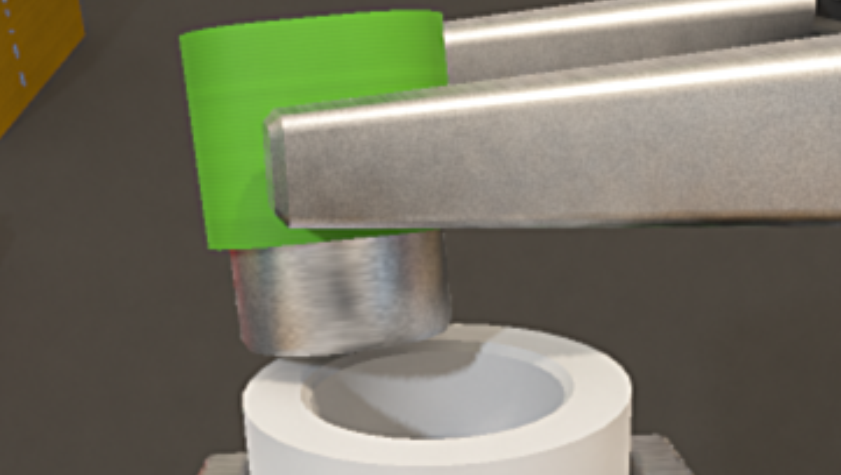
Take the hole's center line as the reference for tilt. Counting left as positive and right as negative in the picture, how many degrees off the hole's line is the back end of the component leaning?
3.2°

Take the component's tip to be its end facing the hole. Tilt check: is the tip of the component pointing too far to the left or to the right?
right

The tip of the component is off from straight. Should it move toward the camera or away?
away

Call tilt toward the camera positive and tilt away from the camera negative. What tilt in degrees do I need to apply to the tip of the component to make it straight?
-10.1°

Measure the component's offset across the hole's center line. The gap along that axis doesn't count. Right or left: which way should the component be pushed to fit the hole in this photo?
It should be pushed to the right.

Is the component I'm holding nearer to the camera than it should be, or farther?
It's farther than it should be.

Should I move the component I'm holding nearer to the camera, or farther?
I should move it nearer.
